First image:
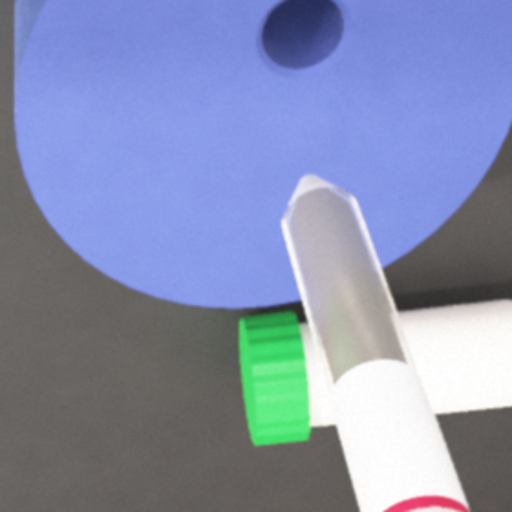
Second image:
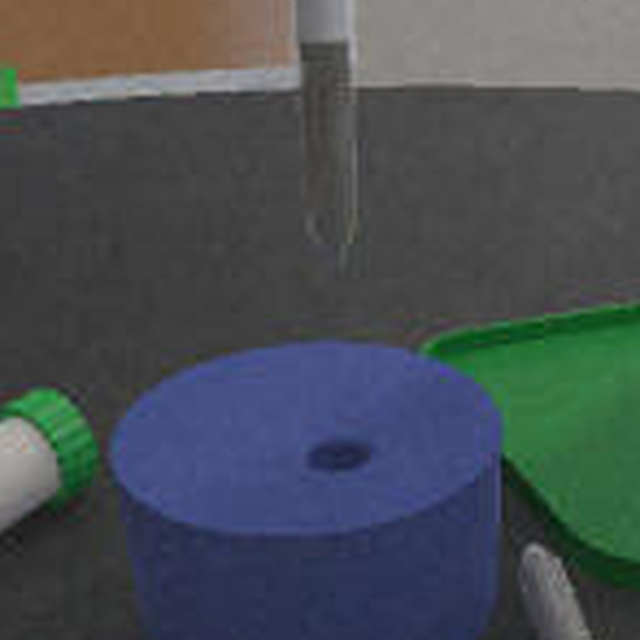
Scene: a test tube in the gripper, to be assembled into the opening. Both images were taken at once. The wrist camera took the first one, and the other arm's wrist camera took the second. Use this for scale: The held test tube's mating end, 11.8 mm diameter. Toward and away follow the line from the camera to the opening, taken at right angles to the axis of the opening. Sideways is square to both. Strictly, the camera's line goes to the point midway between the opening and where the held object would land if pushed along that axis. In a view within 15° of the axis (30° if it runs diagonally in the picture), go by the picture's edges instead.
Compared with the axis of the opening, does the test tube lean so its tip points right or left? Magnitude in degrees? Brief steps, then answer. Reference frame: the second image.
Tip at [333, 266]
50 mm back along its center line: [324, 45]
If it were straight, that would be at [324, 45]
The difference has a component of 0.0 px left
At about 4.83 px/mm, that's 0.0 / 4.83 = 0.0 mm
Its back end leans asin(0.0 / 50) = 0° that way
=> 0 degrees

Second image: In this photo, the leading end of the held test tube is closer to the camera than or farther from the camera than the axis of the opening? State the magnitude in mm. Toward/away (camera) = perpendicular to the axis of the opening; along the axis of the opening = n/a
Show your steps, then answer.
The second image: tip at [333, 266], opening at [337, 452]
The first image: tip at [308, 182], opening at [303, 35]
Let g be the gap along the axis, d the offset away from the second image's camera, and s the offset to the right in the second image
s ≈ 1.4 mm
In the second image it looks 41.6 mm out along the axis: 0.87 g + 0.5 d = 41.6
In the first image it looks -7.2 mm across the axis (right is positive): -0.95 d - 0.31 s = -7.2
Solving: g = 43.7 mm, d = 7.1 mm
=> 7.1 mm farther

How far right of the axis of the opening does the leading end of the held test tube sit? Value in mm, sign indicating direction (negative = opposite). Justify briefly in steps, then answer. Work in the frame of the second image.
Tip at [333, 266], opening at [337, 452]
Gap along the axis ≈ 44.0 mm
Pushed straight in, it lands at [342, 437]
Its miss has a component of 6.0 px right
Scale that way ≈ 4.18 px/mm
Offset = 6.0 / 4.18 = 1.4 mm
=> 1.4
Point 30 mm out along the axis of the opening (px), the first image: [334, 116]
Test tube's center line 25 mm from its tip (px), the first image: [338, 274]
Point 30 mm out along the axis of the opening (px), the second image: [330, 336]
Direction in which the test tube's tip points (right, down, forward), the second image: [-0.01, 0.83, 0.55]
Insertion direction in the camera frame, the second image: [-0.01, 0.83, 0.55]
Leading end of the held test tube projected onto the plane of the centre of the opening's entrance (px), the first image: [268, 55]
